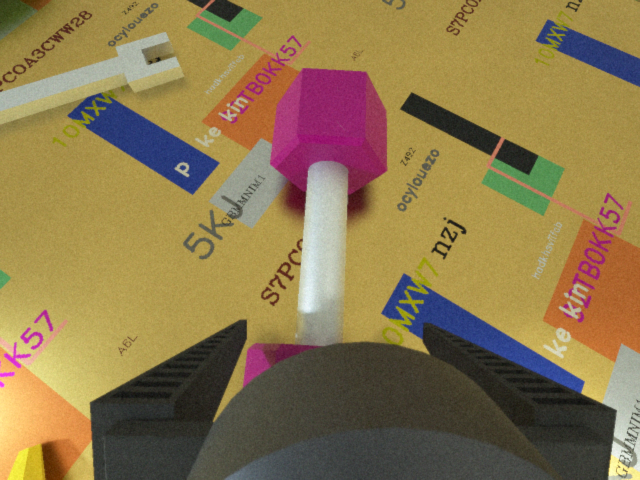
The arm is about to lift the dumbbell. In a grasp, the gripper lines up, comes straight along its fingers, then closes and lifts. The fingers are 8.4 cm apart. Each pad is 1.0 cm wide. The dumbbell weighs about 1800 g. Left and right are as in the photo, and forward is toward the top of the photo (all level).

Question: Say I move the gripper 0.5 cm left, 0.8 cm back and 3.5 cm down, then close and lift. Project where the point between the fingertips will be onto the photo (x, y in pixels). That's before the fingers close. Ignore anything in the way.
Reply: (322, 348)

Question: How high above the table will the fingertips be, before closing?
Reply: 0.7 cm

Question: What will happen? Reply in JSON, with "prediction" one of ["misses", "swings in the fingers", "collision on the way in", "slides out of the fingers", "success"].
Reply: {"prediction": "swings in the fingers"}

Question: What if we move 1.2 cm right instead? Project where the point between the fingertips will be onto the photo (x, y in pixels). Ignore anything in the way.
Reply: (360, 330)

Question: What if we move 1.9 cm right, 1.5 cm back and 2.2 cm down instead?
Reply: (369, 363)

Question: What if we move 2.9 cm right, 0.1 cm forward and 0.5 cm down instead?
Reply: (393, 329)

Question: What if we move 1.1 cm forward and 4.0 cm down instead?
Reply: (330, 316)

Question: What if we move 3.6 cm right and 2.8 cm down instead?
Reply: (397, 334)
